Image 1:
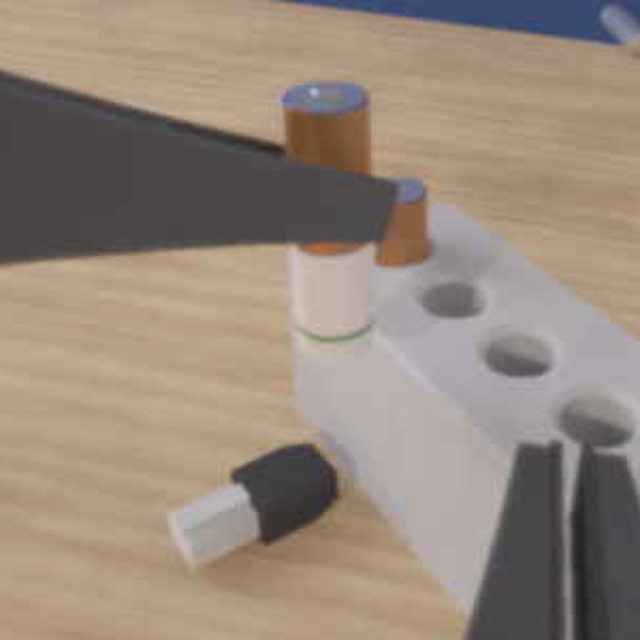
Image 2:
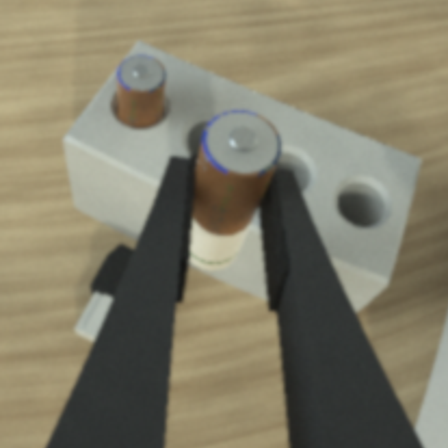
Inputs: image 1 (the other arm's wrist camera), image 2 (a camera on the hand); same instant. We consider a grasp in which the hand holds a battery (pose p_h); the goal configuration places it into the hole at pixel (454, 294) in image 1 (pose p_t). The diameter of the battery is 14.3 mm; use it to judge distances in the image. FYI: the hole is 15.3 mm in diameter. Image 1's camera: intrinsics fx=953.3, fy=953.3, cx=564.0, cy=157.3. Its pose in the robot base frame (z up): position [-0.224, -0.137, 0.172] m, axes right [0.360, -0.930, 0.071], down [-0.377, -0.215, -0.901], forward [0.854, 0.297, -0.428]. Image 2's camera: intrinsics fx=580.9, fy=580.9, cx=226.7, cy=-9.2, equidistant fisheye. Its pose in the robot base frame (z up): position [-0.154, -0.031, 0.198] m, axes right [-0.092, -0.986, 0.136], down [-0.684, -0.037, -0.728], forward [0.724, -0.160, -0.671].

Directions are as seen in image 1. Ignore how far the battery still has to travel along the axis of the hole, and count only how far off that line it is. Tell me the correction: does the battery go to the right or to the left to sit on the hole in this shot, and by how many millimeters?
To the right, 23.9 millimeters

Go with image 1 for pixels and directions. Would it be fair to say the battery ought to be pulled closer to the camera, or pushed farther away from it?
pushed

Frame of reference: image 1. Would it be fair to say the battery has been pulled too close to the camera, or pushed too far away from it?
pulled
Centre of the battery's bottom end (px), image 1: [337, 340]
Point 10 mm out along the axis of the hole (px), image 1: [455, 257]
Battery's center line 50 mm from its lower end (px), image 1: [326, 95]
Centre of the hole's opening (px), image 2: [212, 138]
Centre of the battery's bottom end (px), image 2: [210, 244]
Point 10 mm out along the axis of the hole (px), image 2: [216, 119]
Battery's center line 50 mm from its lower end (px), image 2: [242, 141]
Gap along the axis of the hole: 11.7 mm
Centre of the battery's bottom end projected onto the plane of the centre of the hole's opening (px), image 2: [205, 260]
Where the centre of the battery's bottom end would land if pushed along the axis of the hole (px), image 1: [339, 389]
